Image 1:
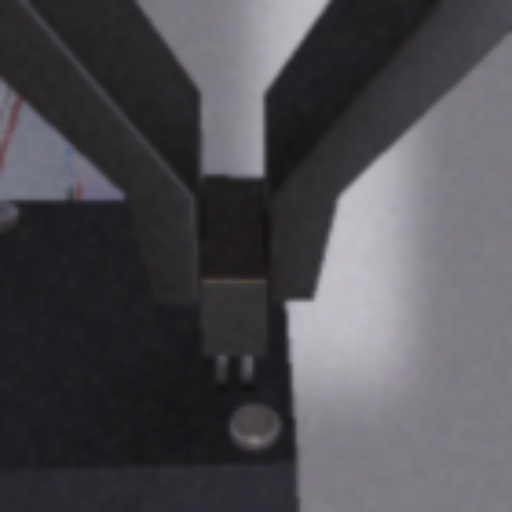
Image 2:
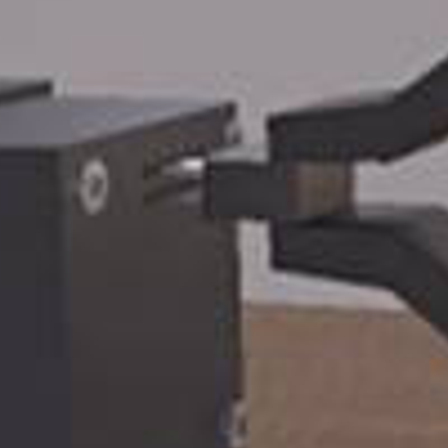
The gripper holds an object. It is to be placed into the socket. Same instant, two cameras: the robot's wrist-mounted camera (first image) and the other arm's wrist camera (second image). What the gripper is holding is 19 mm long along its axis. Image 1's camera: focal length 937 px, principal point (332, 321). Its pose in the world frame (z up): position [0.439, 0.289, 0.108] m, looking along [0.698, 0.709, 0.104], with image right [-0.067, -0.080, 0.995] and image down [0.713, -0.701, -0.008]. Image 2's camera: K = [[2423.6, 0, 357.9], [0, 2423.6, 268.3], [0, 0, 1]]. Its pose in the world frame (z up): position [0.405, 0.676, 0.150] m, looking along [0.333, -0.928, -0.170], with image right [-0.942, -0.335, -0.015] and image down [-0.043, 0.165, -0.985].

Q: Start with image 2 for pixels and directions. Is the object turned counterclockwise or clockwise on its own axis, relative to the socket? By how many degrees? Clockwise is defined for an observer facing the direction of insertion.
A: 0°
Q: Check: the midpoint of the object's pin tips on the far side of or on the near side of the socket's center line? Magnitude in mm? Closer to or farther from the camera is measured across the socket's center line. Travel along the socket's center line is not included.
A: Far side, 0.1 mm
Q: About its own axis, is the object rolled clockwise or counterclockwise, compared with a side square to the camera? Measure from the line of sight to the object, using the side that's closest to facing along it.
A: Counterclockwise
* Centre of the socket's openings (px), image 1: (234, 341)
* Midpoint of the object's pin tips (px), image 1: (234, 331)
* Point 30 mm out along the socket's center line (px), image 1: (233, 169)
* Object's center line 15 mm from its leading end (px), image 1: (233, 250)
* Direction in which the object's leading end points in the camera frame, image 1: [-0.07, 0.71, 0.70]
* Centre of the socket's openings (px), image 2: (175, 176)
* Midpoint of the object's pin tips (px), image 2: (190, 177)
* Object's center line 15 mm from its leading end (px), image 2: (295, 180)
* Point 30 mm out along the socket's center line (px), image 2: (388, 183)
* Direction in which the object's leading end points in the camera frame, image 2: [-0.94, -0.04, 0.33]
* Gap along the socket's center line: 2.1 mm
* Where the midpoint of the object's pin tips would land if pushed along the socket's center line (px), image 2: (175, 176)
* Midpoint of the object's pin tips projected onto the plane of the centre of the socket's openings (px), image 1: (234, 341)
